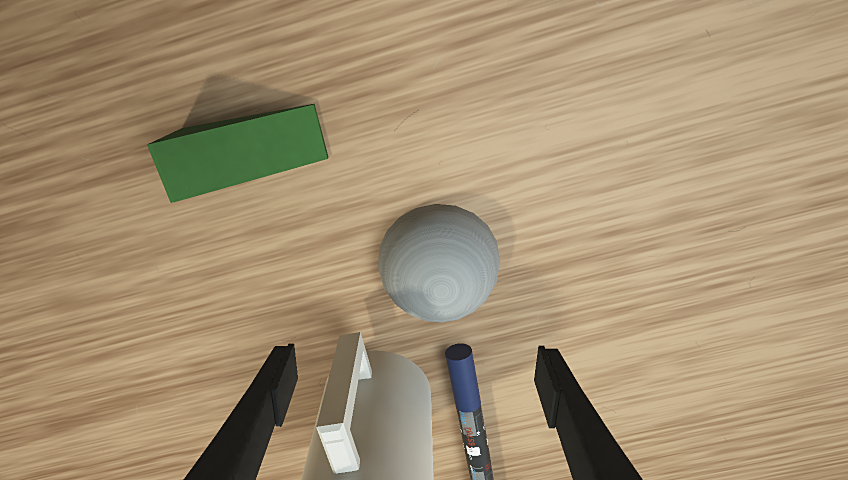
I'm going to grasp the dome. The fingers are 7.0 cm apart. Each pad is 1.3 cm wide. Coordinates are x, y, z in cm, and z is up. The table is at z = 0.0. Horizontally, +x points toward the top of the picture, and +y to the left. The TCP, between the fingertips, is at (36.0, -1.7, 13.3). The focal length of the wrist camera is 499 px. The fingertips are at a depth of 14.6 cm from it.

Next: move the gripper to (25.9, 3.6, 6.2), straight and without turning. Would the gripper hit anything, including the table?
Yes.

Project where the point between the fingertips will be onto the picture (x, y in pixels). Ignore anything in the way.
(312, 434)

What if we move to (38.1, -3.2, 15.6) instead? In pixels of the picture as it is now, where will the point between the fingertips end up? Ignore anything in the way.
(480, 351)

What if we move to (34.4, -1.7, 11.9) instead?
(417, 372)
